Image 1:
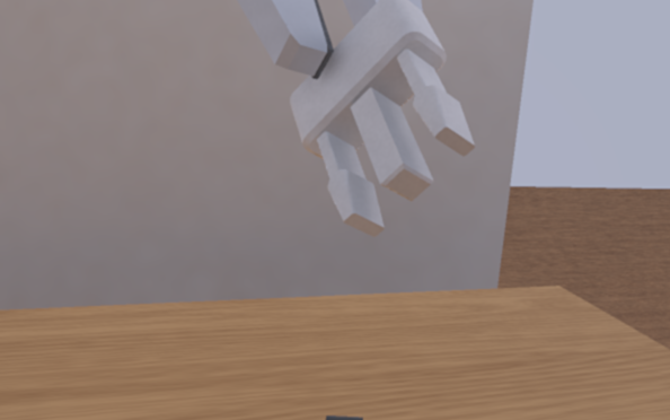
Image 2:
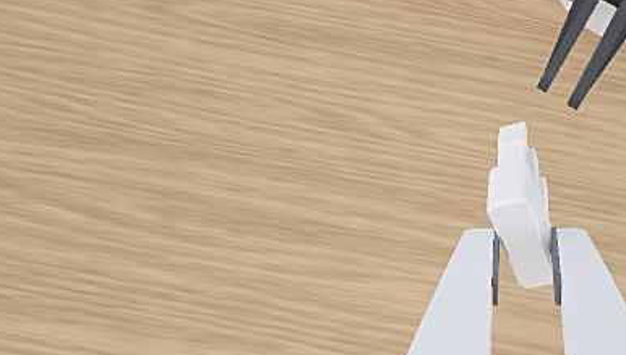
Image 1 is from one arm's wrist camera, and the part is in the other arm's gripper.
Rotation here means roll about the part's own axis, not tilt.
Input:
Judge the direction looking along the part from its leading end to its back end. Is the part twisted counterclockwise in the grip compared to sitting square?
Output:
No

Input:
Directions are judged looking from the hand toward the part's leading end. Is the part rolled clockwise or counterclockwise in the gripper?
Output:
Counterclockwise

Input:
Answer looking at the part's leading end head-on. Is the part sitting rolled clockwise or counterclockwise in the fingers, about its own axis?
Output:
Clockwise
